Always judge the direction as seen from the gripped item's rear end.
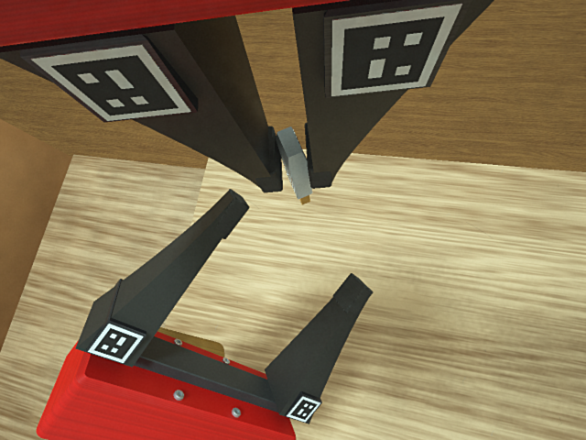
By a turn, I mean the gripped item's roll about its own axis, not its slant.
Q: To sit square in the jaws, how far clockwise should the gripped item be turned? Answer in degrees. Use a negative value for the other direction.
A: 19

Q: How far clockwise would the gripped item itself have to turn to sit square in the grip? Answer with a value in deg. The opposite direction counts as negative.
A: 19

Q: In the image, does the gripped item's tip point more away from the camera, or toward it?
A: away
